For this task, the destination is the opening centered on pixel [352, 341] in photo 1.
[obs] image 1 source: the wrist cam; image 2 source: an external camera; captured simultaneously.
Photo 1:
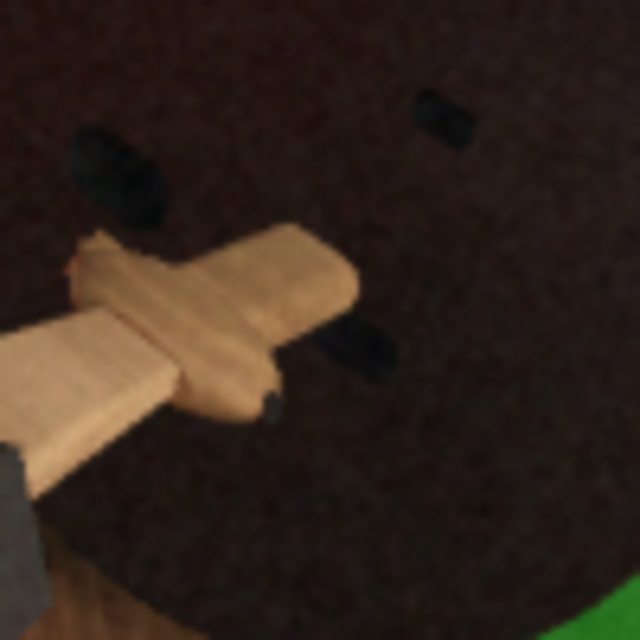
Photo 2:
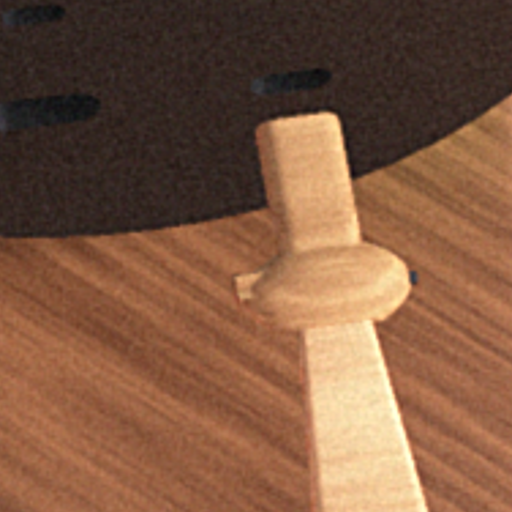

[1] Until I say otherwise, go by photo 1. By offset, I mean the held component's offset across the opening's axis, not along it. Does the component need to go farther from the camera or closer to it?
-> Farther from the camera, by 4 mm.

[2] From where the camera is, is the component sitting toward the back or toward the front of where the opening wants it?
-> front

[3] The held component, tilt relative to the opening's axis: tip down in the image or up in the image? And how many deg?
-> up, 8°

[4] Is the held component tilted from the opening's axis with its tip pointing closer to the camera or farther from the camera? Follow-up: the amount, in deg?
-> closer, 5°

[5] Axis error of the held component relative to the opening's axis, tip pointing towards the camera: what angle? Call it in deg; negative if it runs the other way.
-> 5
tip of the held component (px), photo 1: (313, 266)
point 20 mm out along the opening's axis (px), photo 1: (250, 369)
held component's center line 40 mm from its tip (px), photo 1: (36, 398)
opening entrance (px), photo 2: (291, 81)
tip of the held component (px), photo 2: (296, 123)
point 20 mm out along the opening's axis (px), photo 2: (317, 210)
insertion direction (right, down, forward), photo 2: [-0.16, -0.89, 0.42]
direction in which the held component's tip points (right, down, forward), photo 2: [-0.17, -0.95, 0.26]
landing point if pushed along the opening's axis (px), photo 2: (282, 51)
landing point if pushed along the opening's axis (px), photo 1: (367, 257)

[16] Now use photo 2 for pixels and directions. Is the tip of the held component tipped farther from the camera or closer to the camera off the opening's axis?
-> closer
